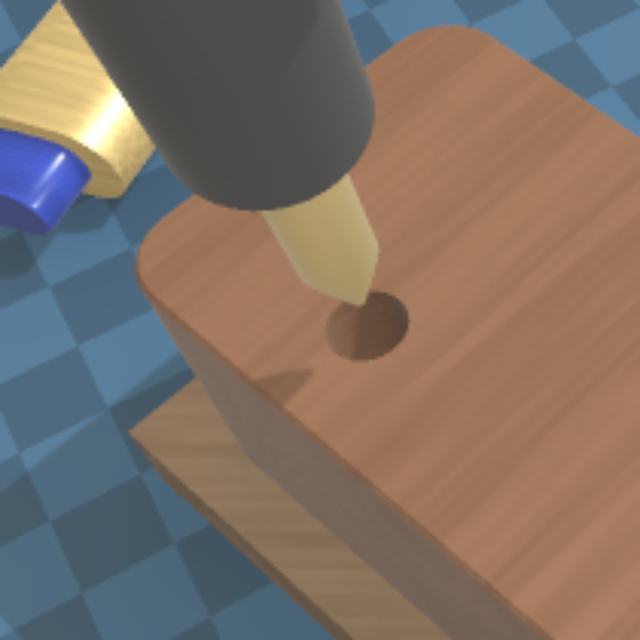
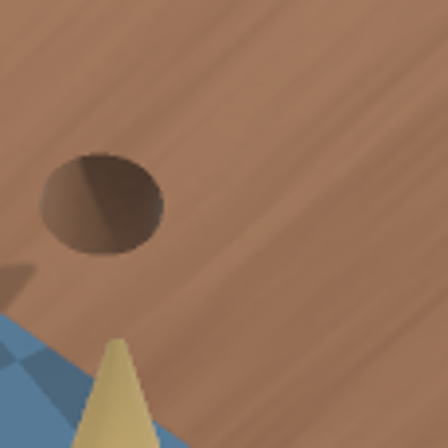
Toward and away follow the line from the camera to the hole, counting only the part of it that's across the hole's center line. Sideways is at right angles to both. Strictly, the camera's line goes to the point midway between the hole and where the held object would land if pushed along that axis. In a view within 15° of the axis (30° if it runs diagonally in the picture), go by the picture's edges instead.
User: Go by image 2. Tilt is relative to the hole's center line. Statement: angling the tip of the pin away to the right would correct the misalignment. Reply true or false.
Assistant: true

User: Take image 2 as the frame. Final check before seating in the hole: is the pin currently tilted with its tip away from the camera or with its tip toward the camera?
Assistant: It is tilted with its tip 12° toward the camera.

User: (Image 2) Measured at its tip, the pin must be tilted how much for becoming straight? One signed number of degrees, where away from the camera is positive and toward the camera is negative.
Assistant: +12°

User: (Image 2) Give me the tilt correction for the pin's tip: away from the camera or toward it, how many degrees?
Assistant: Away from the camera, 12°

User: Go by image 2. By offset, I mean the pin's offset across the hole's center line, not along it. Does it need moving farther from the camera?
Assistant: No.

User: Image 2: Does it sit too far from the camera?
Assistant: Yes.

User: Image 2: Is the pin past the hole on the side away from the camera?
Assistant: Yes

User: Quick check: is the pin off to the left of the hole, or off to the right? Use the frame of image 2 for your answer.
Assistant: It's off to the right.

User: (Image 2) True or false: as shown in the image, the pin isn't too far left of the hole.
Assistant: True

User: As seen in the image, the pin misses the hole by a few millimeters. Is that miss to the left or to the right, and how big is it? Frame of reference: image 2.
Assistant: To the right, 1.9 mm
